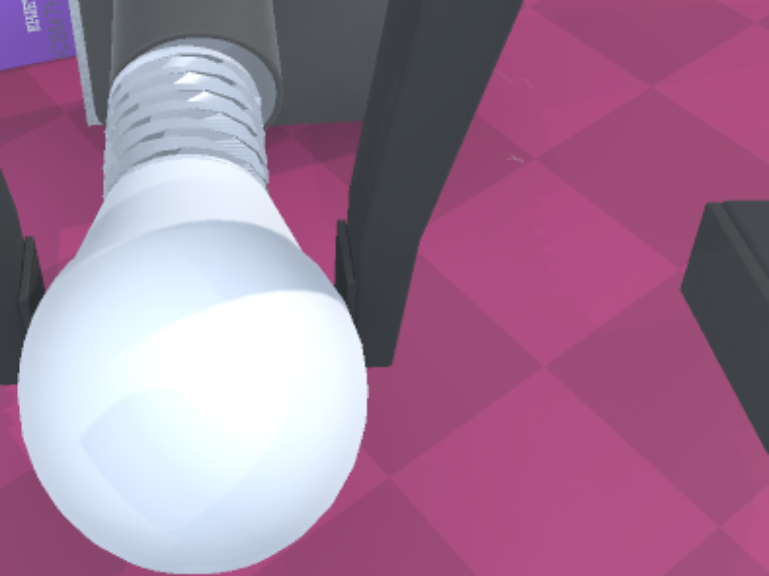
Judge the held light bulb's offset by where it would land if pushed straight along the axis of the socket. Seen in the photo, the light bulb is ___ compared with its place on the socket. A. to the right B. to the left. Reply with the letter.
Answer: B
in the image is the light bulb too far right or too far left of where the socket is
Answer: too far left
